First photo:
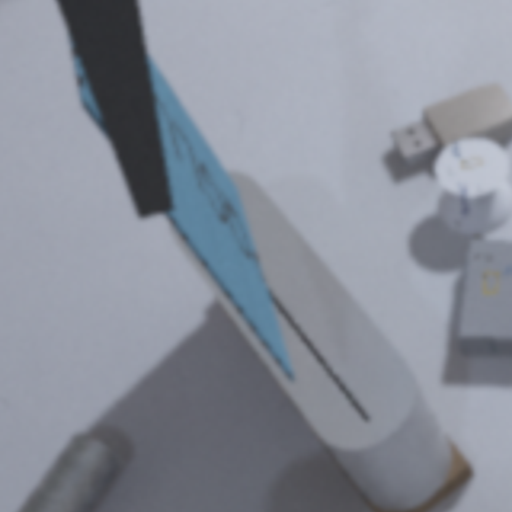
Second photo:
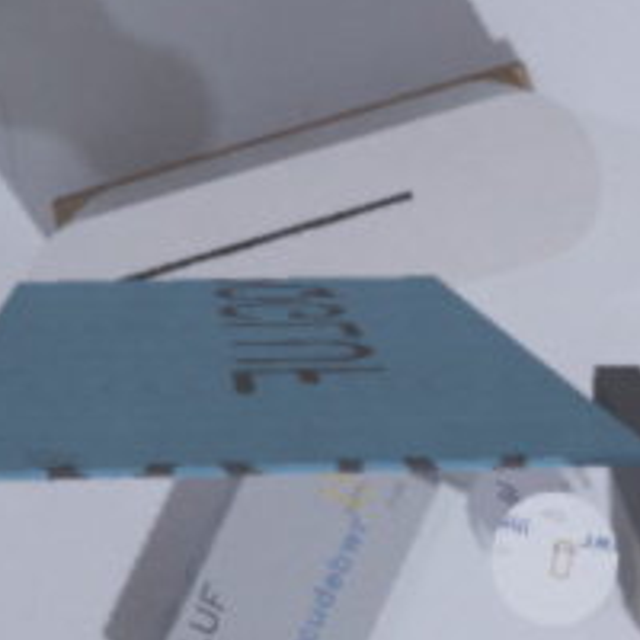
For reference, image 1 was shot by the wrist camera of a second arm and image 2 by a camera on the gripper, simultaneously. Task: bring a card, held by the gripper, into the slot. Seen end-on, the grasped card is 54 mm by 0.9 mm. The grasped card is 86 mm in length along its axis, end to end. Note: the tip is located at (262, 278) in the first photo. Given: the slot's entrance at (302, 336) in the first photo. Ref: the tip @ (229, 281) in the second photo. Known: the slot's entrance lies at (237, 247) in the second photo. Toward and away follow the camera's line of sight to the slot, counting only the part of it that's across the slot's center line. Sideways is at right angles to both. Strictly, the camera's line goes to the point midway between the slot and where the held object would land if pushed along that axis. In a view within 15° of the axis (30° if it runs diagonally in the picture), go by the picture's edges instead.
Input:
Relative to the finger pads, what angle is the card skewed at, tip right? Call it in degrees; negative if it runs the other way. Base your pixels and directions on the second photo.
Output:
-4

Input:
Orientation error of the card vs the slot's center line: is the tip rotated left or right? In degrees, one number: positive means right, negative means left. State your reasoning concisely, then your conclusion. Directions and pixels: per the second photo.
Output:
Tip at (229, 281)
50 mm back along its center line: (252, 362)
If it were straight, that would be at (207, 380)
The difference has a component of 44.8 px right
At about 10.56 px/mm, that's 44.8 / 10.56 = 4.2 mm
Its tail end leans asin(4.2 / 50) = 5° that way, so its tip points left
Answer: -5

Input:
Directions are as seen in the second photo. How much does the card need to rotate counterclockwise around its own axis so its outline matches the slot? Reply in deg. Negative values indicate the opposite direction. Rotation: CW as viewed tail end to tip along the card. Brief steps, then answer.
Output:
Across its tip, its midline runs from (28, 284) to (424, 279)
Matched to the slot, that would run from (34, 344) to (416, 222)
So it's rolled about 16° clockwise
Answer: 16

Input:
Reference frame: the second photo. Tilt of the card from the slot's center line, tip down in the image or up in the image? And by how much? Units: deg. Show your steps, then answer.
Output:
Tip at (229, 281)
50 mm back along its center line: (252, 362)
If it were straight, that would be at (207, 380)
The difference has a component of 17.8 px up in the image
At about 11.37 px/mm, that's 17.8 / 11.37 = 1.6 mm
Its tail end leans asin(1.6 / 50) = 2° that way, so its tip points down in the image
Answer: 2 degrees down
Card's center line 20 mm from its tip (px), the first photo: (225, 225)
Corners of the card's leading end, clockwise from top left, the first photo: (234, 194), (238, 192), (294, 375), (290, 377)
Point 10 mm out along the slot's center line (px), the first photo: (289, 317)
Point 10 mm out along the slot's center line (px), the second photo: (234, 258)
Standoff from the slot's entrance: 28.7 mm
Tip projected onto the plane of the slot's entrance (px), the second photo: (236, 246)
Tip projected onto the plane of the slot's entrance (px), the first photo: (302, 337)

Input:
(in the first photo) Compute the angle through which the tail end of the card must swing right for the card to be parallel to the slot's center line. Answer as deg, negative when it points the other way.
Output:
1

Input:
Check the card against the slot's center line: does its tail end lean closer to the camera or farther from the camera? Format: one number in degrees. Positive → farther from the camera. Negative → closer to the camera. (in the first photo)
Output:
5
